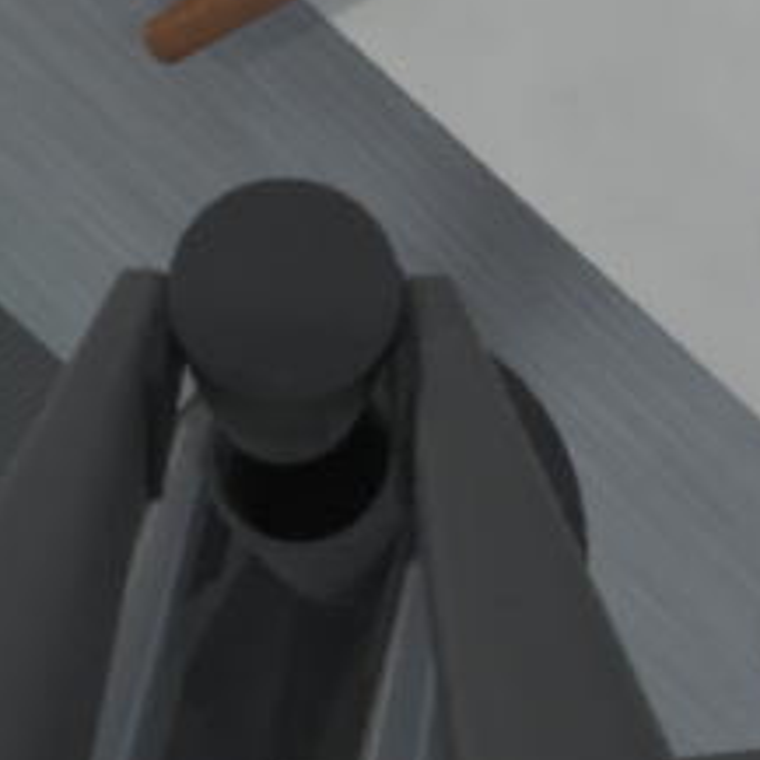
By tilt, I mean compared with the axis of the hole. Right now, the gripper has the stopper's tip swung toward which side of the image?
Left
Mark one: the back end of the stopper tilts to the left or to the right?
right
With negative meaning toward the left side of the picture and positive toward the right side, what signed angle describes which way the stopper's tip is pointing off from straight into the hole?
-10.5°
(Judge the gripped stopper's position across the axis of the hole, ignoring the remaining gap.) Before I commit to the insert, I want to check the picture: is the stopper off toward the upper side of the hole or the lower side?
It's off toward the upper side in the picture.
